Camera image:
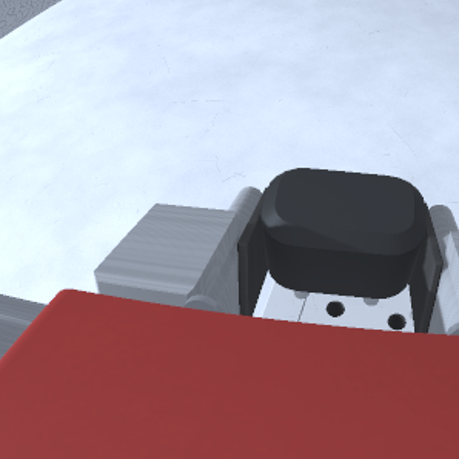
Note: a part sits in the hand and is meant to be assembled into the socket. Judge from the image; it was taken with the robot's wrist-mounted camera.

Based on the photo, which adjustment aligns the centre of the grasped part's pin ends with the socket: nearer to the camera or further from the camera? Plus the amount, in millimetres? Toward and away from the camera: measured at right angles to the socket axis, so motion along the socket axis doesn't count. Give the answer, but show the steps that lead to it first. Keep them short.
Tip at [336, 296], socket at [366, 315]
Gap along the axis ≈ 14.2 mm
Pushed straight in, it lands at [335, 320]
Its miss has a component of 8.0 px nearer to the camera
Scale that way ≈ 2.93 px/mm
Offset = 8.0 / 2.93 = 2.7 mm
So: Further, 2.7 mm

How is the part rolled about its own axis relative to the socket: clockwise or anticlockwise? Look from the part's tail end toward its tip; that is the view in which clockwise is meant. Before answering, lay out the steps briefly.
Across its tip, its midline runs from [294, 292] to [378, 300]
Matched to the socket, that would run from [295, 286] to [377, 306]
So it's rolled about 9° anticlockwise
So: Anticlockwise

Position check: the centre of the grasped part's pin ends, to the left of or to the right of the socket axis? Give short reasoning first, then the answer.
Tip at [336, 296], socket at [366, 315]
Gap along the axis ≈ 14.2 mm
Pushed straight in, it lands at [335, 320]
Its miss has a component of 30.2 px to the left
Scale that way ≈ 3.34 px/mm
Offset = 30.2 / 3.34 = 9.0 mm
So: Left

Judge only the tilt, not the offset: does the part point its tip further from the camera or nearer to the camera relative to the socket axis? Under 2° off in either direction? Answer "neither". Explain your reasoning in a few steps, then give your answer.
Tip at [336, 296]
30 mm back along its center line: [342, 231]
If it were straight, that would be at [339, 228]
The difference has a component of 2.6 px nearer to the camera
At about 3.53 px/mm, that's 2.6 / 3.53 = 0.7 mm
Its tail end leans asin(0.7 / 30) = 1° that way, so its tip points further from the camera
So: neither

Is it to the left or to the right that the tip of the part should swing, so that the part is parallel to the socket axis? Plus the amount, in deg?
Right, 2°

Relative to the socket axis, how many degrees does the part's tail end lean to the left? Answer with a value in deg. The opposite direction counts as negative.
-2
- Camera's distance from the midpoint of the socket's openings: 14.4 cm
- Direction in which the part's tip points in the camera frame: [-0.02, 0.62, 0.78]
